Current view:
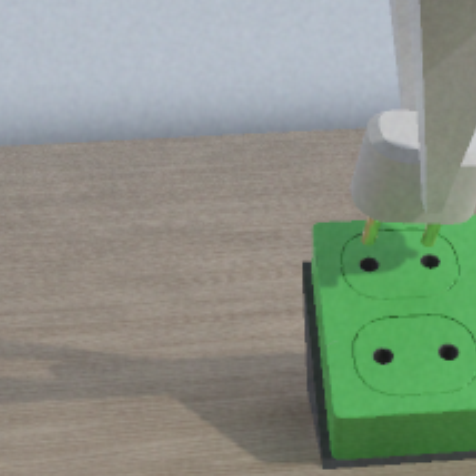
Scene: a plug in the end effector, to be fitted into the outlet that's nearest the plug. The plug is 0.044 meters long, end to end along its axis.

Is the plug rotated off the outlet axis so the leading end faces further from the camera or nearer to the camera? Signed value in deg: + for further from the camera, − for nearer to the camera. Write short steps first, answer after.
Leading end at x=397, y=242
20 mm back along its center line: x=413, y=195
If it were straight, that would be at x=401, y=194
The difference has a component of 1.6 px further from the camera
At about 2.38 px/mm, that's 1.6 / 2.38 = 0.7 mm
Its back end leans asin(0.7 / 20) = 2° that way, so its leading end points nearer to the camera
Final answer: -2

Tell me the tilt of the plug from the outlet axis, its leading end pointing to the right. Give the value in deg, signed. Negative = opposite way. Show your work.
Leading end at x=397, y=242
20 mm back along its center line: x=413, y=195
If it were straight, that would be at x=401, y=194
The difference has a component of 11.5 px to the right
At about 3.44 px/mm, that's 11.5 / 3.44 = 3.3 mm
Its back end leans asin(3.3 / 20) = 9° that way, so its leading end points to the left
Final answer: -9

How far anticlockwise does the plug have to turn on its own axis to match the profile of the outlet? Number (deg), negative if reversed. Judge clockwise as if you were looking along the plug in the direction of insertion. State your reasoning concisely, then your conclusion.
Across its leading end, its midline runs from x=360, y=241 to x=433, y=243
Matched to the outlet, that would run from x=360, y=240 to x=433, y=245
So it's rolled about 3° anticlockwise
Final answer: -3

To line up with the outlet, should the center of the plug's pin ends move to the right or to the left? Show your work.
Leading end at x=397, y=242, outlet at x=399, y=262
Gap along the axis ≈ 7.2 mm
Pushed straight in, it lands at x=396, y=258
Its miss has a component of 4.1 px to the left
Scale that way ≈ 3.24 px/mm
Offset = 4.1 / 3.24 = 1.3 mm
Final answer: right
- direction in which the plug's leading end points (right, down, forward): [-0.20, 0.64, 0.74]
